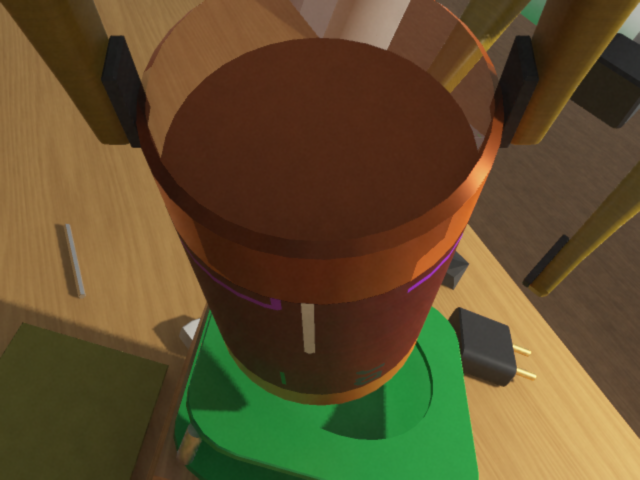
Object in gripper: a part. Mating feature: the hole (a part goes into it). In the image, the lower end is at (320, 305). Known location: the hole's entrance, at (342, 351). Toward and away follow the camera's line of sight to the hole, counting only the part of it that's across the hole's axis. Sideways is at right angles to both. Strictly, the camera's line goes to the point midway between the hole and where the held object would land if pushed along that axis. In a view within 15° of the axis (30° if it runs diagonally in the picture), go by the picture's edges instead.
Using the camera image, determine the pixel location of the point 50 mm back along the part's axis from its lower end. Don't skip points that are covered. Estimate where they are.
(320, 228)

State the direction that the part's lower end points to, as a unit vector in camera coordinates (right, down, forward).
[0.00, 0.46, 0.89]

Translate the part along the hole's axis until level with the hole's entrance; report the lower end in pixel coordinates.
(296, 349)

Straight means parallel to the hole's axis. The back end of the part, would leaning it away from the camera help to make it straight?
Yes

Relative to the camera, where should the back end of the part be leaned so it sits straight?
Away from the camera

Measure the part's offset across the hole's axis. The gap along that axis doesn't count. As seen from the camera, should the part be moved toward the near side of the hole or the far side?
far

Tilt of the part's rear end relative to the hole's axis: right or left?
Left

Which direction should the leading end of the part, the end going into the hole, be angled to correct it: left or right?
left

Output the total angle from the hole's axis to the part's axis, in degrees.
33 degrees
